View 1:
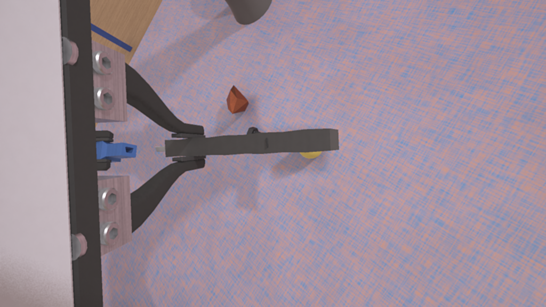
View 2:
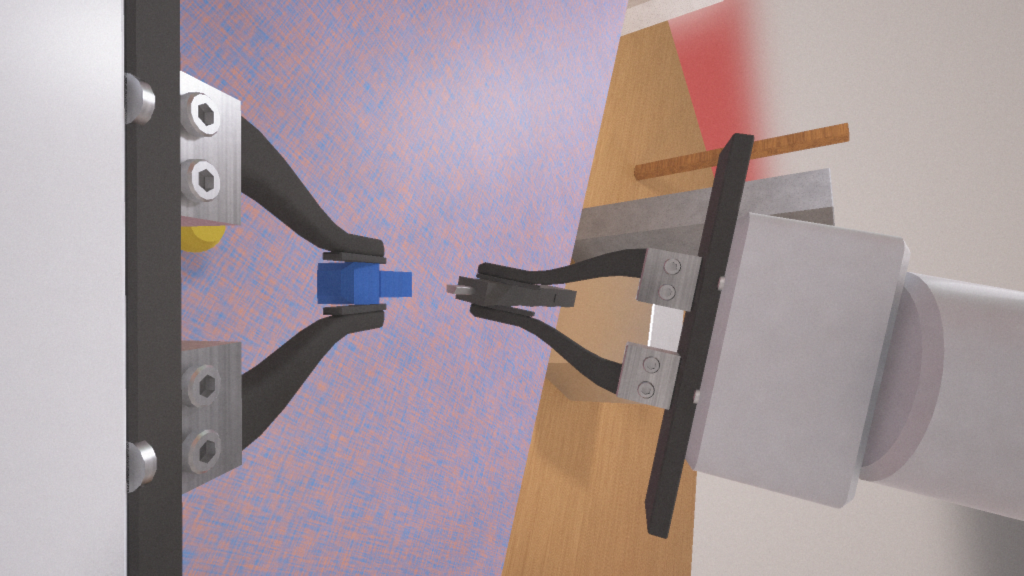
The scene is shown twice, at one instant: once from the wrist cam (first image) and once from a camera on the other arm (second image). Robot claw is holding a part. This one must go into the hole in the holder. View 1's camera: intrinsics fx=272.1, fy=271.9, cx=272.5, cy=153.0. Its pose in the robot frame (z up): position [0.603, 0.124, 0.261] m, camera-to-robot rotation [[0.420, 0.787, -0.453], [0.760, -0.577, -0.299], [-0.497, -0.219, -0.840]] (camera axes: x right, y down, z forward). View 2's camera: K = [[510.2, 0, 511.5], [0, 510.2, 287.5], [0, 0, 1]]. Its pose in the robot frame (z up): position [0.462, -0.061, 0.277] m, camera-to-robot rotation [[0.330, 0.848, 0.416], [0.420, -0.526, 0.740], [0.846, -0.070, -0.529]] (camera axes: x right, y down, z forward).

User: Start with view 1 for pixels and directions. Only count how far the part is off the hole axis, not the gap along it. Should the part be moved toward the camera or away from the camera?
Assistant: away from the camera
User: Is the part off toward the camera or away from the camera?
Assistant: toward the camera
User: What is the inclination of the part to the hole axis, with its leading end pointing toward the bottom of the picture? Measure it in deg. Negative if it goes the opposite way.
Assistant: -1
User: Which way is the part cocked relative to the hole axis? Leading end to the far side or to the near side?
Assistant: far side
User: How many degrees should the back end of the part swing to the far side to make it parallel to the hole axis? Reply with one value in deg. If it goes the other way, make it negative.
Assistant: +3
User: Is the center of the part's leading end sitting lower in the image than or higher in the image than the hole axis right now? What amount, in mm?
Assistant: lower, 0.8 mm
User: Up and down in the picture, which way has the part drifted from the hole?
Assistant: Down
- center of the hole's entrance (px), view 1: (129, 150)
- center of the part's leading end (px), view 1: (158, 149)
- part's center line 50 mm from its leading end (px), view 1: (247, 144)
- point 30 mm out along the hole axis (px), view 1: (173, 146)
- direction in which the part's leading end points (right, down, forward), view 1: [-0.88, 0.03, 0.47]
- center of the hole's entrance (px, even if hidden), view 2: (399, 284)
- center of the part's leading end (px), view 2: (450, 289)
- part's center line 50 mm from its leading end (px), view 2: (528, 294)
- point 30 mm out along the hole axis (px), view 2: (461, 285)
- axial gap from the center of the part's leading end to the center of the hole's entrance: 22.4 mm
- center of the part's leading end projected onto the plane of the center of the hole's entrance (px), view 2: (402, 288)
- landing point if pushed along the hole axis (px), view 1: (127, 151)
